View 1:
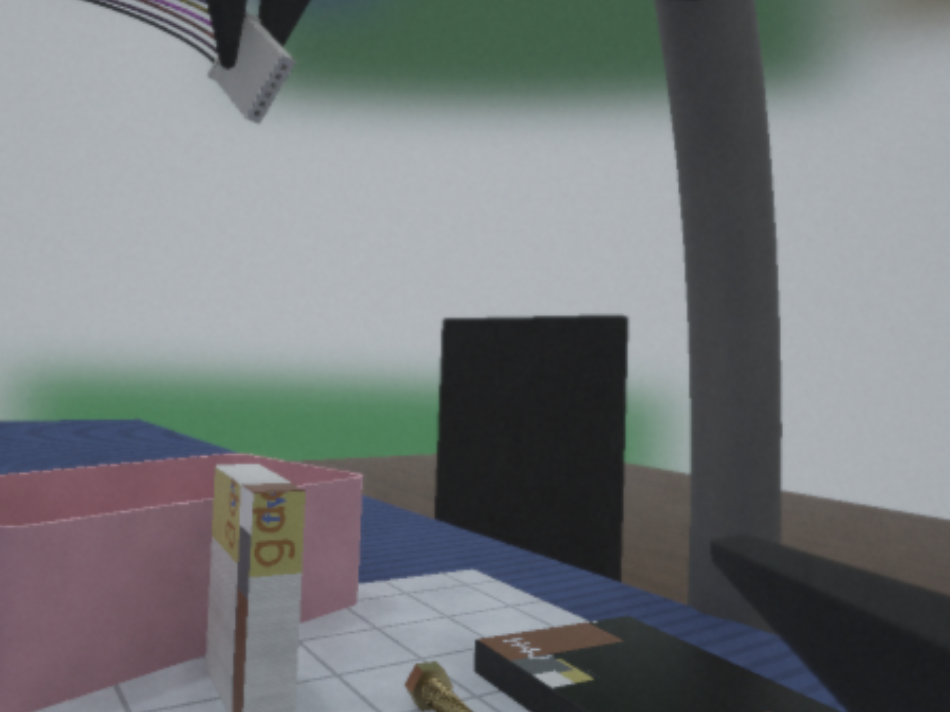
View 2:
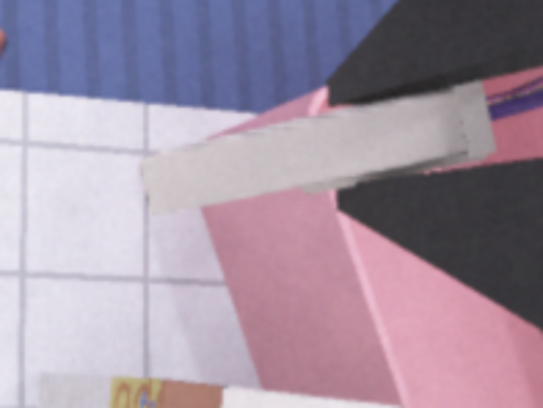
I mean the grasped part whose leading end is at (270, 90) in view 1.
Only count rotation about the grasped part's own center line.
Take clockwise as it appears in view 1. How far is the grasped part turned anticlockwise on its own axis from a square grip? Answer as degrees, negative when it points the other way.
-7
